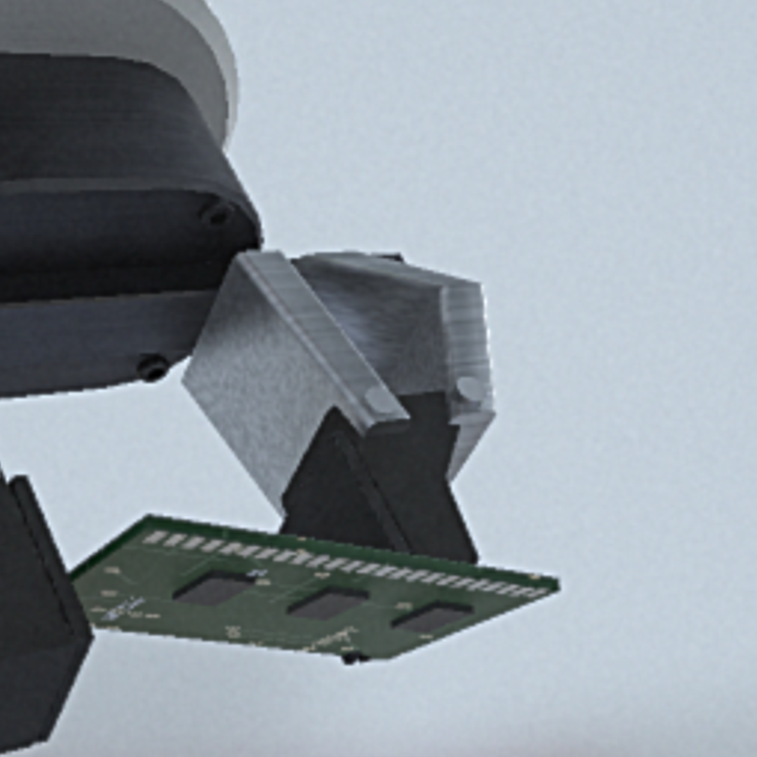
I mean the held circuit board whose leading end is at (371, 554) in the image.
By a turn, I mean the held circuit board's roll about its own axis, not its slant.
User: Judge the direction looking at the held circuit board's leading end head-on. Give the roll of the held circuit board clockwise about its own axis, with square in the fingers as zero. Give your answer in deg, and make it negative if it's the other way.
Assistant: 18
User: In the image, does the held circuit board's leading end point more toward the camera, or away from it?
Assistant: toward
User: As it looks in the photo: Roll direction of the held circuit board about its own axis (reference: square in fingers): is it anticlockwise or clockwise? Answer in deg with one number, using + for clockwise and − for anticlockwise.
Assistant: 18
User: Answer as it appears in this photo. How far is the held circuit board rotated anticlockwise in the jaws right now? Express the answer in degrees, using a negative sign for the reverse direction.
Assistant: -18
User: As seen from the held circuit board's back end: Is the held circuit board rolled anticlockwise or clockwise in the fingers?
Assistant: anticlockwise
